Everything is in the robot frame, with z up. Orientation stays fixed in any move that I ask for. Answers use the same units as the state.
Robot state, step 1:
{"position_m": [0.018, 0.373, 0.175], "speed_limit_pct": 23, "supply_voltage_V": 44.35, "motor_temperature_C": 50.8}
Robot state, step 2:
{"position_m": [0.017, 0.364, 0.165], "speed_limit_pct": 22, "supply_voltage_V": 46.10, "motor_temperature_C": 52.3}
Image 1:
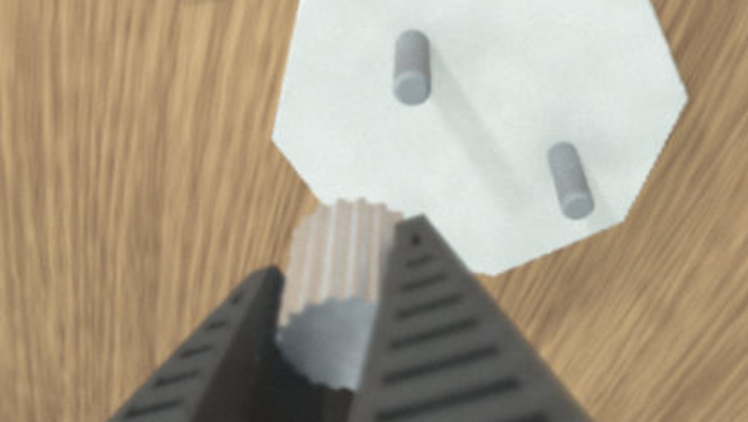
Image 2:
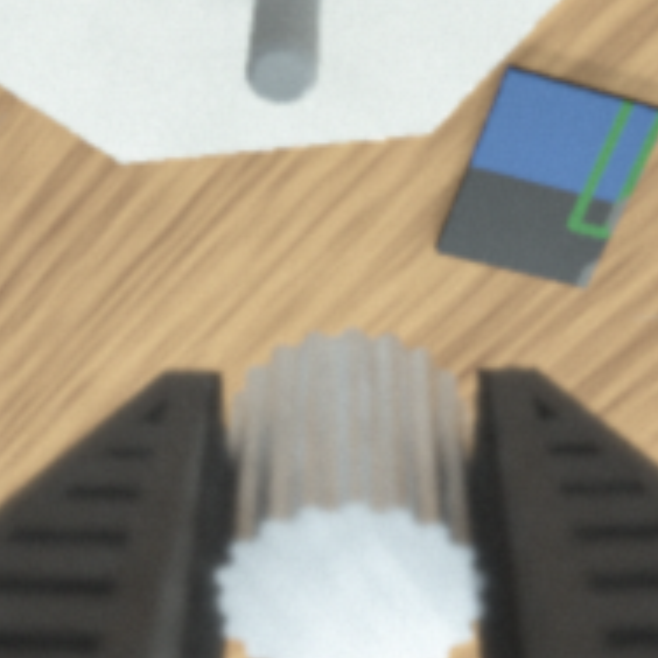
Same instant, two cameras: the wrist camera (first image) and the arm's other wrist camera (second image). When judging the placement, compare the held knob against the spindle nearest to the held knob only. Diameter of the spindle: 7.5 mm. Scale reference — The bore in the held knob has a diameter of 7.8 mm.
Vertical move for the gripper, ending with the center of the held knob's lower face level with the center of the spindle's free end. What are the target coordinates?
[0.017, 0.364, 0.118]
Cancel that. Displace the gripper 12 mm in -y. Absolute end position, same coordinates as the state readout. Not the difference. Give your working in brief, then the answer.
Now at [0.017, 0.364, 0.165]
Move by [0.000, -0.012, 0.000]
x: 0.017 + 0.000 = 0.017
y: 0.364 - 0.012 = 0.352
z: 0.165 + 0.000 = 0.165
So: [0.017, 0.352, 0.165]
